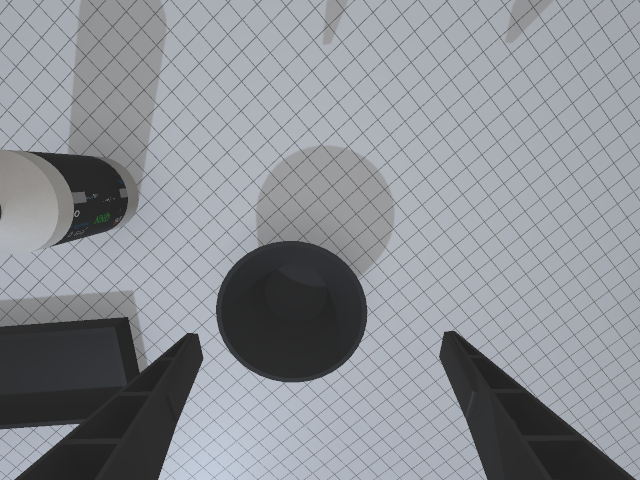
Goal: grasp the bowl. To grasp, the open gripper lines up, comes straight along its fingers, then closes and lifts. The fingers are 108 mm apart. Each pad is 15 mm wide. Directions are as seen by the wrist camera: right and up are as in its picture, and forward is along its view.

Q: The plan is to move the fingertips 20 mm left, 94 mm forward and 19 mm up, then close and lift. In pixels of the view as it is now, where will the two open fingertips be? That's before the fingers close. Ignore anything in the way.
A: [219, 279] and [366, 278]

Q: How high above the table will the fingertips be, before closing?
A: 24 mm

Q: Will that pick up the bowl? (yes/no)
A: yes

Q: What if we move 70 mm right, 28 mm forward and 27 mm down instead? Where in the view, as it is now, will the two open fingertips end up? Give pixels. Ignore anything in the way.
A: [350, 379] and [552, 377]

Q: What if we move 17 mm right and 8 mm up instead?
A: [238, 328] and [477, 326]

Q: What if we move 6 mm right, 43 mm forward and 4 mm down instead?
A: [238, 329] and [424, 328]

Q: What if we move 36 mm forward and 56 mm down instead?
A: [224, 426] and [417, 425]

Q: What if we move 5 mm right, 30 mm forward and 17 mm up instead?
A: [230, 296] and [430, 295]

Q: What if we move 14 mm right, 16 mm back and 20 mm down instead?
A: [223, 408] and [490, 406]

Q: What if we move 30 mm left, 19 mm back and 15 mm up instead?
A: [107, 323] and [382, 321]
